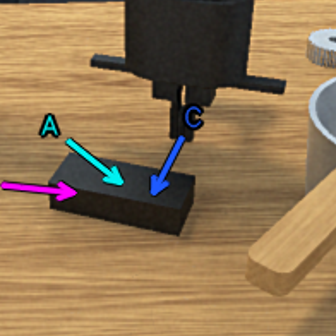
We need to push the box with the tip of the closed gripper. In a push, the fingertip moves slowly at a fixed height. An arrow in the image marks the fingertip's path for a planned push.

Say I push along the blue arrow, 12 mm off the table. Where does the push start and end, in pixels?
From (181, 138) to (153, 192)

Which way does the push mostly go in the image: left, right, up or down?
down

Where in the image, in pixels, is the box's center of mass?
(121, 192)

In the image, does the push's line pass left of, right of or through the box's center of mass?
Right of it

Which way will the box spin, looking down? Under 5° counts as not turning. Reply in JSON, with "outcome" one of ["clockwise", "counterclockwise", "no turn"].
{"outcome": "clockwise"}
